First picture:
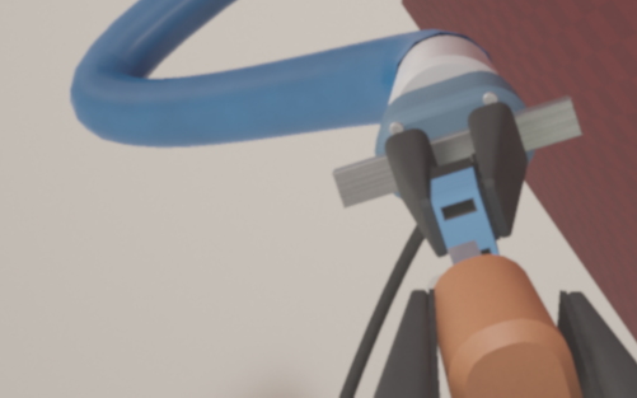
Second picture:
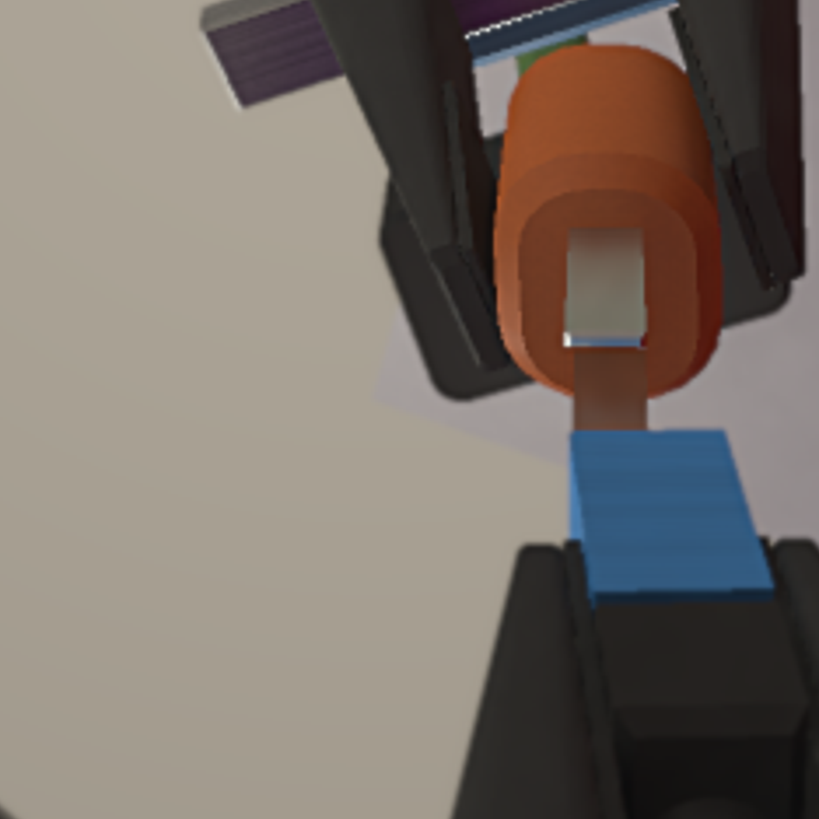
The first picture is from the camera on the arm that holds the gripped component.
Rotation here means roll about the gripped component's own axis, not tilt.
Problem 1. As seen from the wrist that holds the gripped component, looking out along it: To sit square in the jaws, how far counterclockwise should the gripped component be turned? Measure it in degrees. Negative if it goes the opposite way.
-16

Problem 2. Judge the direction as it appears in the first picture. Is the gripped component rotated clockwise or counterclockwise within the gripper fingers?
Counterclockwise

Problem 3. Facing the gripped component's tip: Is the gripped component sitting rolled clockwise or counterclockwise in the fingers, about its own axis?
Clockwise

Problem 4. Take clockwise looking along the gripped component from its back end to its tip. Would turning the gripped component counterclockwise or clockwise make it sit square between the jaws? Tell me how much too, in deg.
Clockwise, 16 degrees
